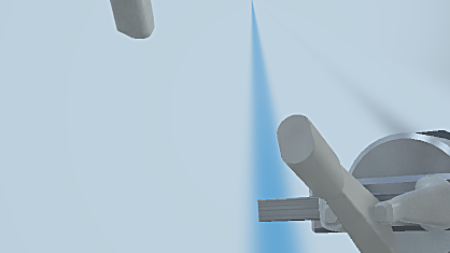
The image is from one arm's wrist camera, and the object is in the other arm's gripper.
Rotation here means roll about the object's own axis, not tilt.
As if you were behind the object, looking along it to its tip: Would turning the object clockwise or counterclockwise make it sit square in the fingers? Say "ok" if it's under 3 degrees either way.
counterclockwise

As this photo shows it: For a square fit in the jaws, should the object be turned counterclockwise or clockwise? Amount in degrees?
clockwise, 19.5 degrees

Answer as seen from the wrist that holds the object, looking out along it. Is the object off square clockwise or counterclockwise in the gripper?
clockwise
